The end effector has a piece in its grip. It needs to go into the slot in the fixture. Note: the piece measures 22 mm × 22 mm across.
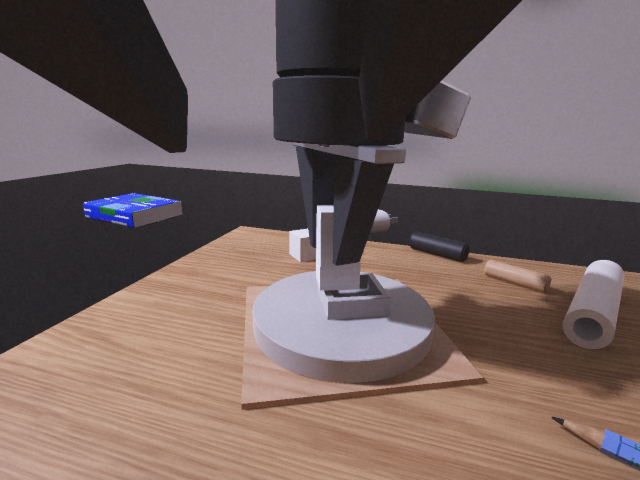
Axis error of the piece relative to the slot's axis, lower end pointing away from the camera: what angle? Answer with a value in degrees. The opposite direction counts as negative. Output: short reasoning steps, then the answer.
If it were straight, the piece would be seen about 65° from end-on
It's seen about 69° from end-on
Its back end leans 69 - 65 = 4° away from the camera, so its lower end points toward the camera
Answer: -4
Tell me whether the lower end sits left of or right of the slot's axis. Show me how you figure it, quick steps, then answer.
Lower end at [336, 282], slot at [352, 285]
Gap along the axis ≈ 2.2 mm
Pushed straight in, it lands at [336, 286]
Its miss has a component of 15.4 px left
Scale that way ≈ 1.72 px/mm
Offset = 15.4 / 1.72 = 9.0 mm
Answer: Left
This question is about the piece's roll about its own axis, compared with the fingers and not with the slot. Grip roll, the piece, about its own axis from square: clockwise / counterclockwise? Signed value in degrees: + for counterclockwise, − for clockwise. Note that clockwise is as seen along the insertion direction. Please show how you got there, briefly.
Across its lower end, its midline runs from [317, 283] to [355, 282]
Square in the fingers, that would run from [319, 285] to [353, 280]
So it's rolled about 18° clockwise
Answer: -18
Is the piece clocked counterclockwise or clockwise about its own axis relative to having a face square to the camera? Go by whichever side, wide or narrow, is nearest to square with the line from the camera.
Counterclockwise
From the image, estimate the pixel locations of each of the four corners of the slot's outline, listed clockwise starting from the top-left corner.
[324, 276], [368, 274], [382, 294], [333, 297]
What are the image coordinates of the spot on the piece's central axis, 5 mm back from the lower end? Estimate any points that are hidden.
[337, 274]
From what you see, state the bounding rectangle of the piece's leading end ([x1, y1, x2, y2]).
[316, 275, 359, 290]
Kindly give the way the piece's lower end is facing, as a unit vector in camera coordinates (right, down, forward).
[-0.01, 0.96, 0.26]
